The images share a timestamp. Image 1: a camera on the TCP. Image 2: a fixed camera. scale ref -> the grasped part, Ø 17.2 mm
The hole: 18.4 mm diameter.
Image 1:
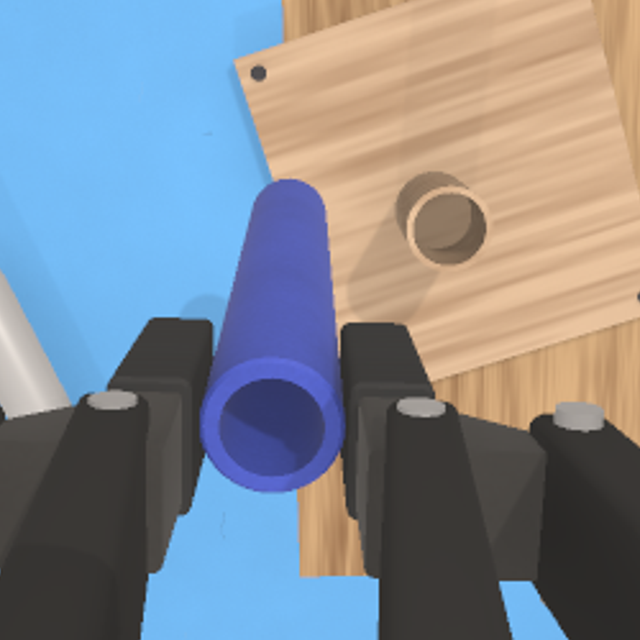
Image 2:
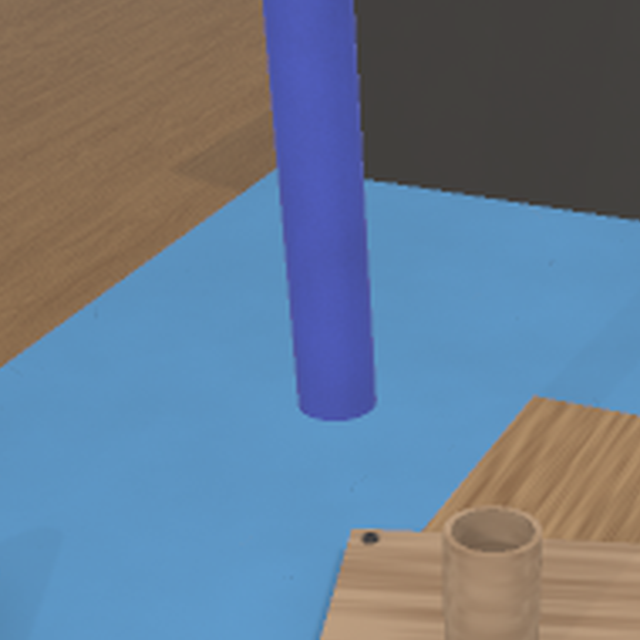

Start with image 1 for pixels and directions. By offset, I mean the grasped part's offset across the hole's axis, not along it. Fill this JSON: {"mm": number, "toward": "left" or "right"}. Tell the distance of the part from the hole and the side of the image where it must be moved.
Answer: {"mm": 40, "toward": "right"}
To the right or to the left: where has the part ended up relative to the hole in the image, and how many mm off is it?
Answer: To the left, 40 mm
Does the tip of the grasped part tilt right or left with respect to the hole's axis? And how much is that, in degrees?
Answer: 0°
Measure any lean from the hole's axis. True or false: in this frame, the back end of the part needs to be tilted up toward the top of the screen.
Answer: True
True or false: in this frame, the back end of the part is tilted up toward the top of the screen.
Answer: False
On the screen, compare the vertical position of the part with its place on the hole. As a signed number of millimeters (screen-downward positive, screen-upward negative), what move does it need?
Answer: +6 mm
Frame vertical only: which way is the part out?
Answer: Toward the top
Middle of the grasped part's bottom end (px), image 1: (288, 215)
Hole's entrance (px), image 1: (449, 229)
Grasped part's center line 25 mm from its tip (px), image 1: (287, 238)
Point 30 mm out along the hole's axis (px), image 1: (467, 250)
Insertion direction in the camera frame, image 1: [0.00, -0.25, 0.97]
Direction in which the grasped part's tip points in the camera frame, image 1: [0.00, -0.29, 0.96]
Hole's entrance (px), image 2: (492, 530)
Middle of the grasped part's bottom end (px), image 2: (337, 401)
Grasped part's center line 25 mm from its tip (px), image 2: (329, 297)
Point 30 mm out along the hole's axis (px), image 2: (494, 405)
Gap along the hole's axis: 20 mm
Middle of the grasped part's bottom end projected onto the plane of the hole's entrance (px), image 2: (340, 480)
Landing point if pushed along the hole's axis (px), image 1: (289, 204)
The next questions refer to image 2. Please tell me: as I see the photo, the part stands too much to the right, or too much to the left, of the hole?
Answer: Too much to the left
